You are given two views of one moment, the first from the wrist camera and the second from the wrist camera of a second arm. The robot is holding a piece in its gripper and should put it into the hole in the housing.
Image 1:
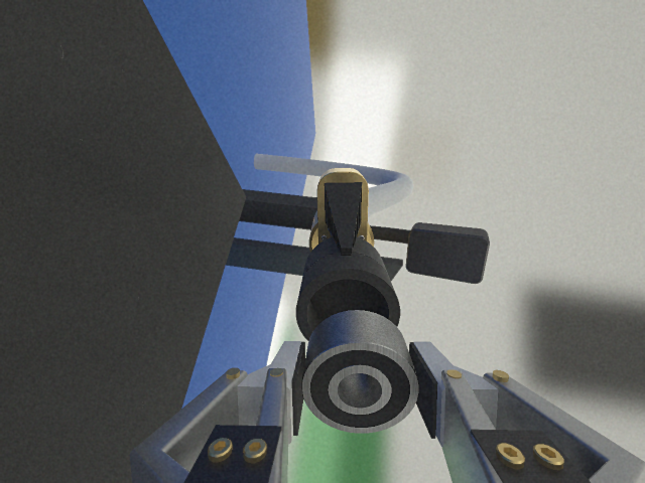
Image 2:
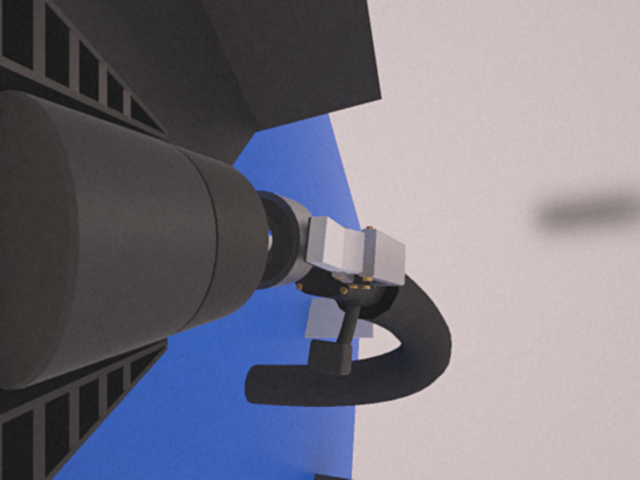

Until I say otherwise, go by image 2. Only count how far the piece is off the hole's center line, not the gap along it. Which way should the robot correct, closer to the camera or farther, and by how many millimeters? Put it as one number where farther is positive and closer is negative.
+2.6 mm

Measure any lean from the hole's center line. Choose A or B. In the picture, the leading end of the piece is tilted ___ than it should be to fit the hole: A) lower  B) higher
B
